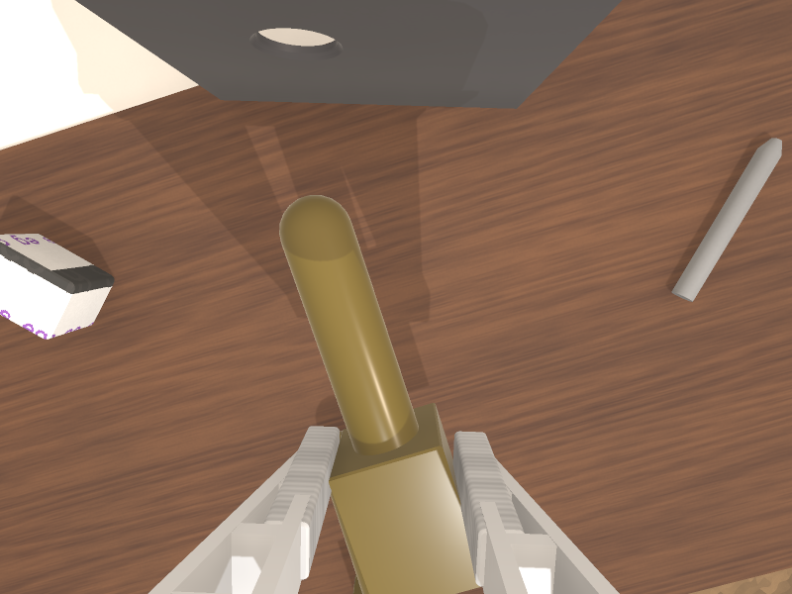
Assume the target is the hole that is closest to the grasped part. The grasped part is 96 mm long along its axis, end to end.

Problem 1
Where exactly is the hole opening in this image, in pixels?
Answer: [297, 45]
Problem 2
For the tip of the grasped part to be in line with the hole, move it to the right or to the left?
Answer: left
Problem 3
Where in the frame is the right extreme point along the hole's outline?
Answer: [337, 49]
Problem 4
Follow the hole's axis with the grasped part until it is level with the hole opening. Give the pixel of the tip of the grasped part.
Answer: [305, 46]
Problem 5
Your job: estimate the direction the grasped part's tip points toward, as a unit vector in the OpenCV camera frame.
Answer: [-0.30, -0.94, -0.15]
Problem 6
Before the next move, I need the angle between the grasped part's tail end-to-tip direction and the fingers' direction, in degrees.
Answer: 91
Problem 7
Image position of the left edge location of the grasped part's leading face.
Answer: [297, 199]
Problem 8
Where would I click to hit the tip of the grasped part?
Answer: [304, 197]
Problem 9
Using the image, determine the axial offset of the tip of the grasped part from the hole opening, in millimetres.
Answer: 32
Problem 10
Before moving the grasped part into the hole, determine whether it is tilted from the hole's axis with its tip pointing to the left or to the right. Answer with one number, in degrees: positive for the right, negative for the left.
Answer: -19
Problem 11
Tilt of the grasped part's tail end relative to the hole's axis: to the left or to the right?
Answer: right
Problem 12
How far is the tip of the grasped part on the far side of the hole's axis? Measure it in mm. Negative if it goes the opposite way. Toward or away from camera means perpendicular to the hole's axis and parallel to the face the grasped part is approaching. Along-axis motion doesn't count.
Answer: 0
